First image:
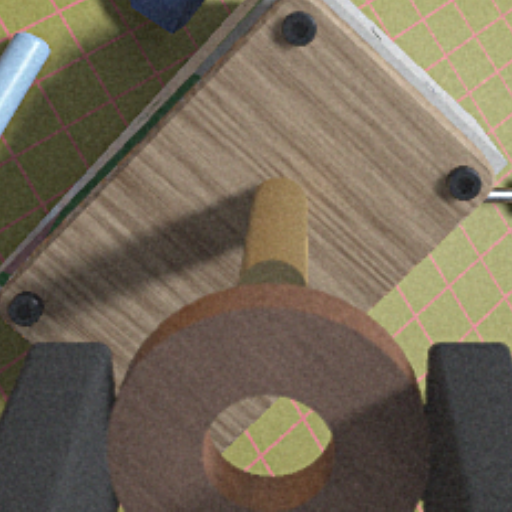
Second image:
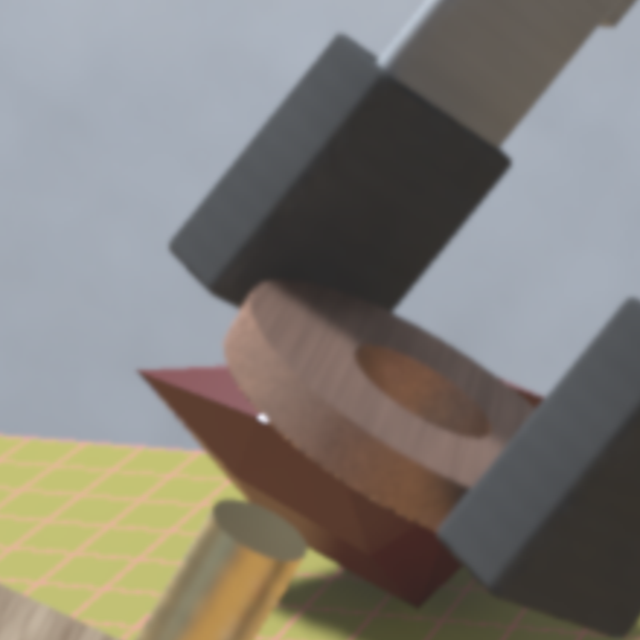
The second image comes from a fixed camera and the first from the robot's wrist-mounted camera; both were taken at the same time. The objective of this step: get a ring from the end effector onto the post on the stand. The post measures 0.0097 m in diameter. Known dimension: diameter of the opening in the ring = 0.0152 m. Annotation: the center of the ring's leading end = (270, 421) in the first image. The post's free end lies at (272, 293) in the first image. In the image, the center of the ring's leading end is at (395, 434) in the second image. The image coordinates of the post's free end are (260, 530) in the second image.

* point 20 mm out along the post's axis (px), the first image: (265, 387)
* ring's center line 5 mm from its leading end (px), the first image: (268, 452)
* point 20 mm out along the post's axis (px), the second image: (363, 357)
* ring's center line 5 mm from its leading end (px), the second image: (422, 393)
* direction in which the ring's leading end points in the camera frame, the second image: [-0.56, 0.81, 0.19]
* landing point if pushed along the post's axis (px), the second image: (335, 533)
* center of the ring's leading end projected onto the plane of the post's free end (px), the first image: (274, 362)
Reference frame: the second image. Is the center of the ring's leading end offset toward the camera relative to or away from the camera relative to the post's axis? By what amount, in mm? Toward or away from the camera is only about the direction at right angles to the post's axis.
7.7 mm away
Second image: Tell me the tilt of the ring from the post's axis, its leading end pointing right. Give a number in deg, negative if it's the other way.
-2
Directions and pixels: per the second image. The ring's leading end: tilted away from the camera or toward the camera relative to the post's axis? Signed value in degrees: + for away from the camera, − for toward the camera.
-2
